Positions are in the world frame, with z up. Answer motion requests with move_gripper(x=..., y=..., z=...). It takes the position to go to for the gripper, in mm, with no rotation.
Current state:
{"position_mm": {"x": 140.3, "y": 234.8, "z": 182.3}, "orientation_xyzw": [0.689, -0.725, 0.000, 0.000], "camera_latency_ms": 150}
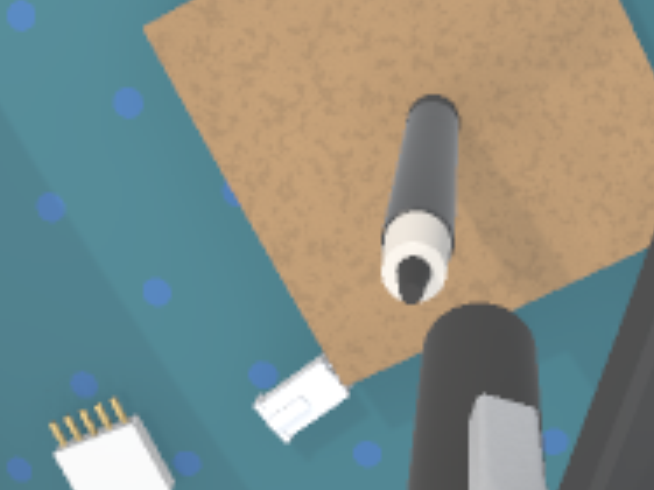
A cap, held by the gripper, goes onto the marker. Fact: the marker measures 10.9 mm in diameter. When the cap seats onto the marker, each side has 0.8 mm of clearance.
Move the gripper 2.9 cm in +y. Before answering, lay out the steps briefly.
Now at {"x": 140.3, "y": 234.8, "z": 182.3}
Move by {"x": 0.0, "y": 29.0, "z": 0.0}
x: 140.3 + 0.0 = 140.3
y: 234.8 + 29.0 = 263.8
z: 182.3 + 0.0 = 182.3
Answer: move_gripper(x=140.3, y=263.8, z=182.3)
